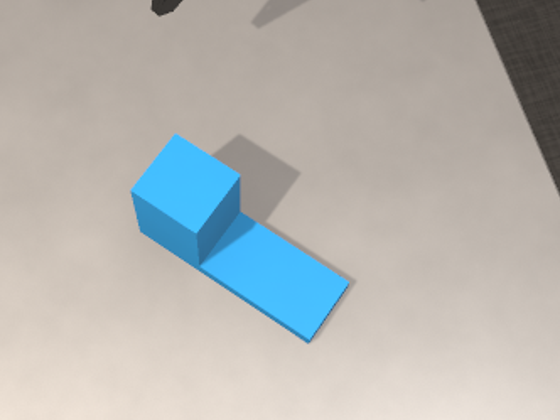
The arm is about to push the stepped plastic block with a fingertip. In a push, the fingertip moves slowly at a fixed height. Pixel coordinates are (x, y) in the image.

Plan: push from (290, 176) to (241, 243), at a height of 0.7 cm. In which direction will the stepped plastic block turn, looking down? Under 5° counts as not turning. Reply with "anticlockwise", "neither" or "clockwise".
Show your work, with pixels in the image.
In the image, it goes mostly down.
The center of mass is at (206, 219). Projected to the push's height, it's at (207, 231).
The push's line passes right of the center of mass.
Pushing down, right of the center of mass, turns it clockwise.
Answer: clockwise
